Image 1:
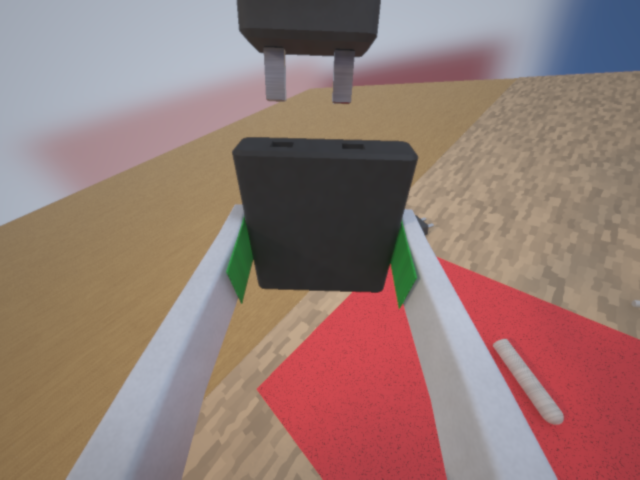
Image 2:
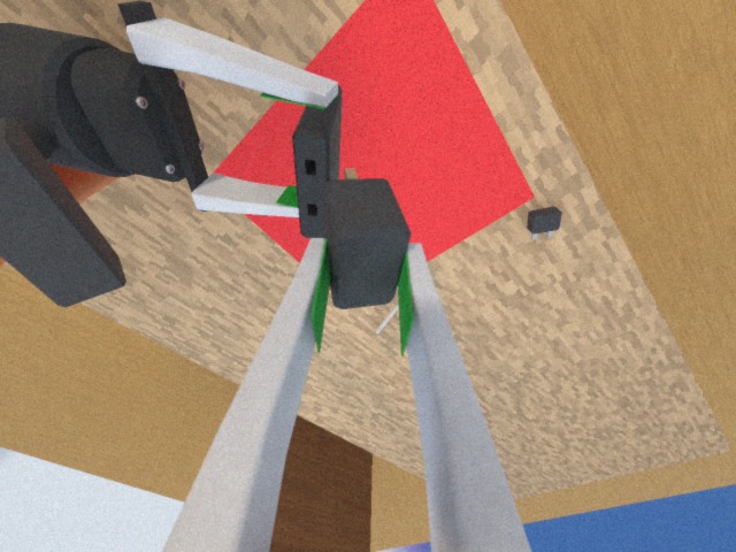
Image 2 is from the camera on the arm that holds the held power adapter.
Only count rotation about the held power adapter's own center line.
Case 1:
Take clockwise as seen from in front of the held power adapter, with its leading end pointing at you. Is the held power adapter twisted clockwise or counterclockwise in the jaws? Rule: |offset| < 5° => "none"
none
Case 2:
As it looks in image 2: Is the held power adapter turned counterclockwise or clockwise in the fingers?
clockwise
